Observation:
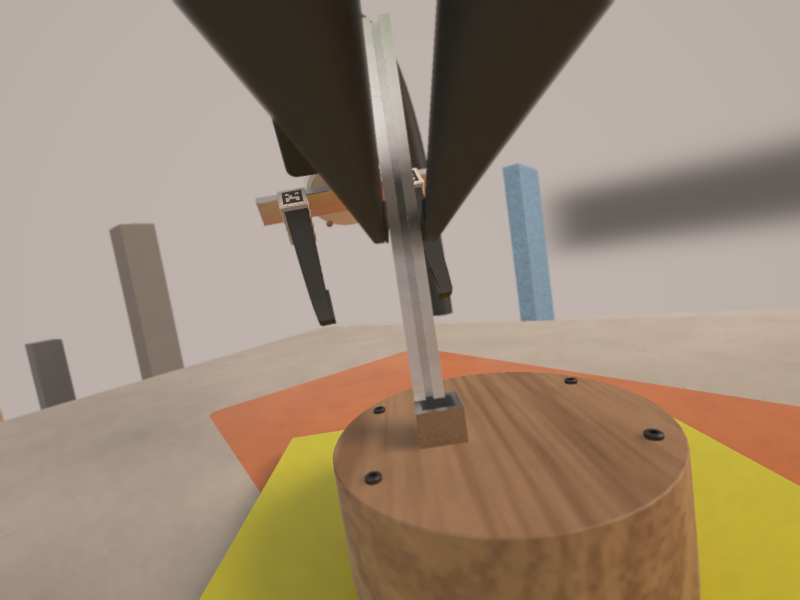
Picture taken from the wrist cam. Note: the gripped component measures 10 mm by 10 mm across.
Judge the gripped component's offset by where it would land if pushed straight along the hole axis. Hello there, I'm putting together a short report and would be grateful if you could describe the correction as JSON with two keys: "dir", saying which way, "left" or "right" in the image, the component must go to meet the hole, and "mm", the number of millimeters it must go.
{"dir": "right", "mm": 2.2}

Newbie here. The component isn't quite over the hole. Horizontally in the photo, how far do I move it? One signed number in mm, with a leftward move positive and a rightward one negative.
-2.2 mm

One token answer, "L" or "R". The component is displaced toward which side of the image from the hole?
L

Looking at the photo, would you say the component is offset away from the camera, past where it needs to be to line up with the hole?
Yes

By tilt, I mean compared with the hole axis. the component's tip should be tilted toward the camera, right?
no
